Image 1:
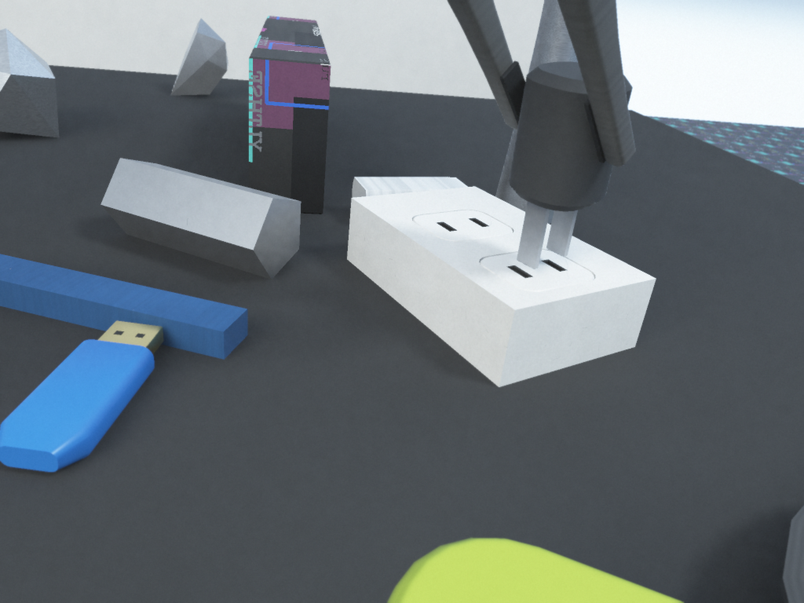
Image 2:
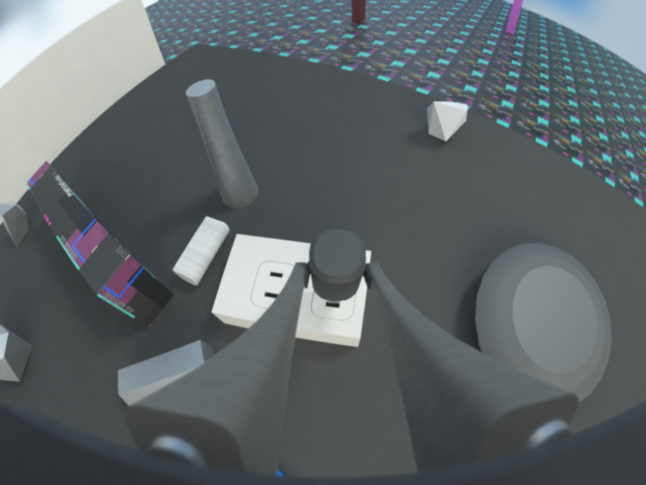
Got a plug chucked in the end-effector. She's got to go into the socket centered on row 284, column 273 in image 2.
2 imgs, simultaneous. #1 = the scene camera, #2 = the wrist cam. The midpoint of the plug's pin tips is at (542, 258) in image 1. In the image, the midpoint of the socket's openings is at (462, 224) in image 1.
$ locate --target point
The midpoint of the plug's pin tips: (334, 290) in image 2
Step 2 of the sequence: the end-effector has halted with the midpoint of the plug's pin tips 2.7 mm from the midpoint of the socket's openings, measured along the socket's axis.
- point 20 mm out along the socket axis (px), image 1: (472, 162)
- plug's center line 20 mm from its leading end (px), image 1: (556, 190)
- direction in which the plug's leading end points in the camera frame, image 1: [-0.07, 0.85, 0.52]
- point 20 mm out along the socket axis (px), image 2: (266, 269)
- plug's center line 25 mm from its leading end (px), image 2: (336, 274)
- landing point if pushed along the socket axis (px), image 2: (334, 292)
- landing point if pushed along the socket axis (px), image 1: (540, 267)
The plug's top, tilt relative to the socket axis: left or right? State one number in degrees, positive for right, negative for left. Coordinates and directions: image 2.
+1
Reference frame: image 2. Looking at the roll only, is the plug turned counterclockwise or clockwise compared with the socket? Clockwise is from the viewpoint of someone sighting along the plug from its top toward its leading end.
counterclockwise
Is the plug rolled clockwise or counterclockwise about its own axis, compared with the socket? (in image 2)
counterclockwise
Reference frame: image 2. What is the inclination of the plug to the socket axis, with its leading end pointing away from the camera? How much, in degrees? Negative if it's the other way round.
+5
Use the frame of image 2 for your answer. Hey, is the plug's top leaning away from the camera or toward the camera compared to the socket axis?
toward
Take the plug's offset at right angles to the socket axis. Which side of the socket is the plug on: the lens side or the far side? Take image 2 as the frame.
the lens side
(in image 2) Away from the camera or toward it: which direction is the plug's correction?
Away from the camera.
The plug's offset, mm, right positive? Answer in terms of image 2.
31.6 mm
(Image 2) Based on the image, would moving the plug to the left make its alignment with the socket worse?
No
